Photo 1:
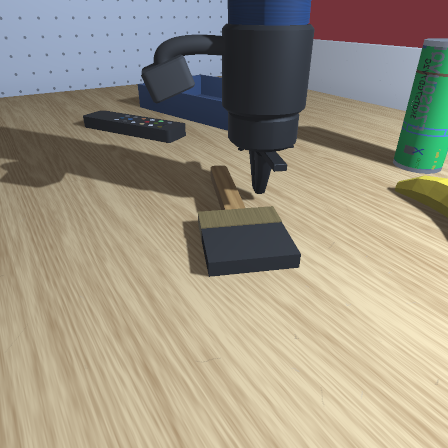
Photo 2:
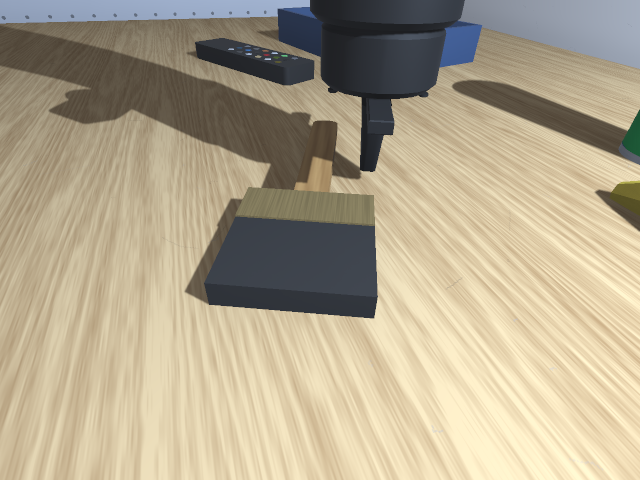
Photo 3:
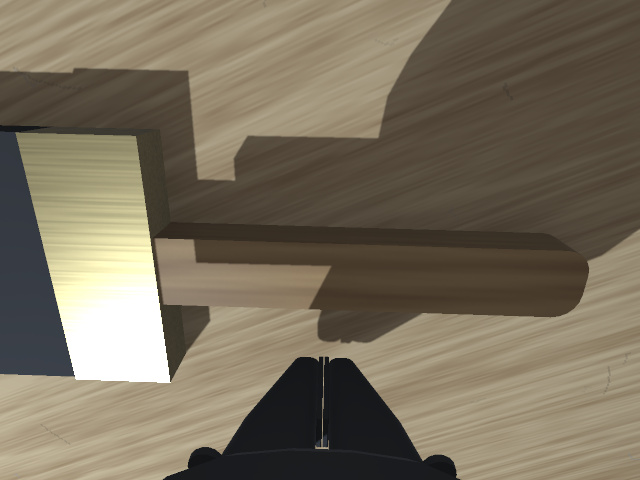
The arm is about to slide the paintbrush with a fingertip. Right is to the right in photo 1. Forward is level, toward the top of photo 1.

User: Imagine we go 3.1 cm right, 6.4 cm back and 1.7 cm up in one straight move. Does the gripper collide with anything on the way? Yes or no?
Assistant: No
